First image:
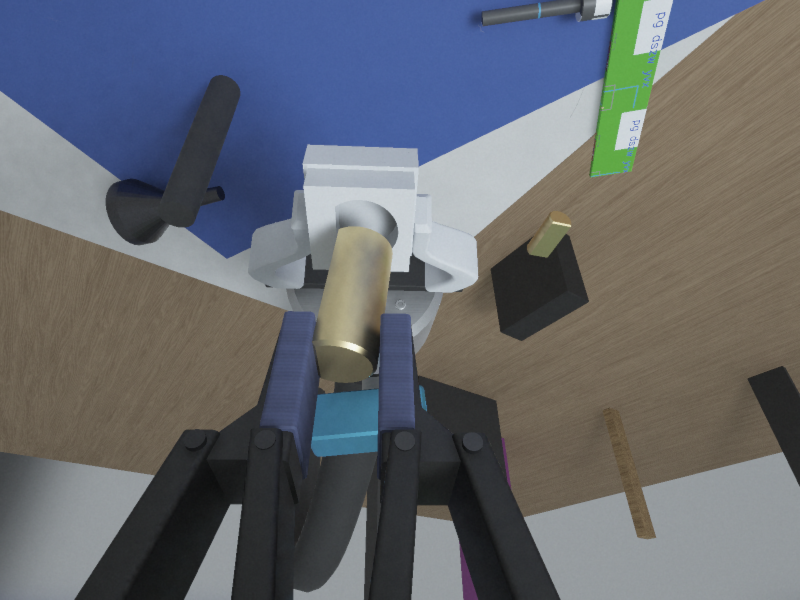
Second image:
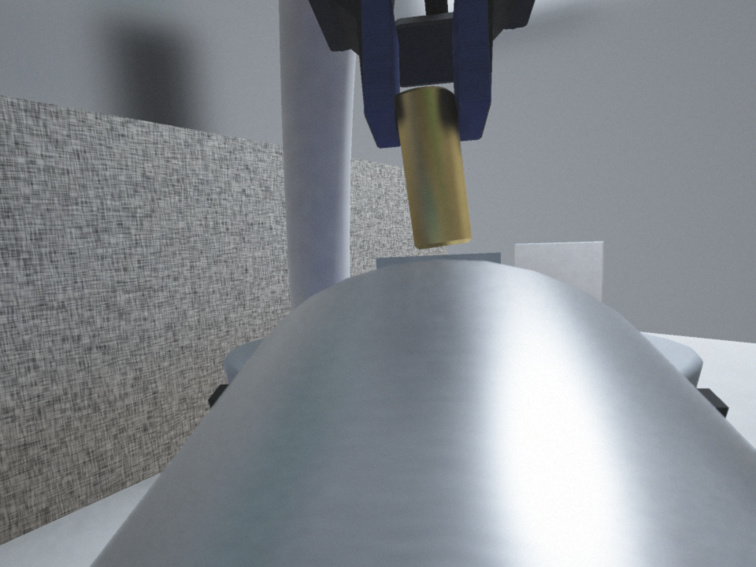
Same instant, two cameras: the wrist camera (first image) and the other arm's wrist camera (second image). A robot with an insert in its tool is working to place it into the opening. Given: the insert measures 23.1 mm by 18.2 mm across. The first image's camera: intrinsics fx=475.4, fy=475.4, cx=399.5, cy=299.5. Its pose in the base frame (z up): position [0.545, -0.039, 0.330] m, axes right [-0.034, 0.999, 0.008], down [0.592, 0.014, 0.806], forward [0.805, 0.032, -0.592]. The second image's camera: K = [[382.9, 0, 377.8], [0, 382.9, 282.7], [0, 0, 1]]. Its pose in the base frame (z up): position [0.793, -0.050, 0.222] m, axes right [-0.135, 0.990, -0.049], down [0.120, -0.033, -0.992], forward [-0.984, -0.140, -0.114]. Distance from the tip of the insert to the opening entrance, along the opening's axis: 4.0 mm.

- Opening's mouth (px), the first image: (360, 232)
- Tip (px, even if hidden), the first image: (359, 248)
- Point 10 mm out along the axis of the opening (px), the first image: (358, 250)
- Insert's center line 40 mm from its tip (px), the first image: (340, 346)
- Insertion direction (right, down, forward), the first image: [-0.01, -0.71, 0.70]
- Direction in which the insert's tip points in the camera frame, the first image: [0.09, -0.79, 0.61]
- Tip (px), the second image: (436, 247)
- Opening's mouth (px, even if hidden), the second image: (437, 260)
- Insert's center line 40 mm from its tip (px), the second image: (420, 121)
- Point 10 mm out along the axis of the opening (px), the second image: (436, 230)
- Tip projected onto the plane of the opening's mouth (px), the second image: (437, 259)
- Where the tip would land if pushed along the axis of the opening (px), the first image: (360, 241)
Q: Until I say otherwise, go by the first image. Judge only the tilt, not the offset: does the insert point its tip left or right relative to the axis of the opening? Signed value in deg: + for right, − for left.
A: 5.1
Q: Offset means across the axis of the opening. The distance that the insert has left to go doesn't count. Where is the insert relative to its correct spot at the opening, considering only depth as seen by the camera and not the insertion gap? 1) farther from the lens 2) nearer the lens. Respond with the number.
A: 1
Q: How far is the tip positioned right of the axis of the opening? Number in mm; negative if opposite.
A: 0
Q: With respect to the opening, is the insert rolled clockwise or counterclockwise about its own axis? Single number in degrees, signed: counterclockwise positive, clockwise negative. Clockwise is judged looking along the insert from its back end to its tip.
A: 0.0
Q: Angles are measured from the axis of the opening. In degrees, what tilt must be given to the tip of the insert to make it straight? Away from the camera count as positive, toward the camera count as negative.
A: +7.2°
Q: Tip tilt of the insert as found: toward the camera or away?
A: As found, the tip is tilted 7.2° toward the camera.
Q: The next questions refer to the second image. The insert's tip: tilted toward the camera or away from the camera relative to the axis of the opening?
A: Away
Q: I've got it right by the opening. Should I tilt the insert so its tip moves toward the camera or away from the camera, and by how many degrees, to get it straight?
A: Tip toward the camera, 6.8°
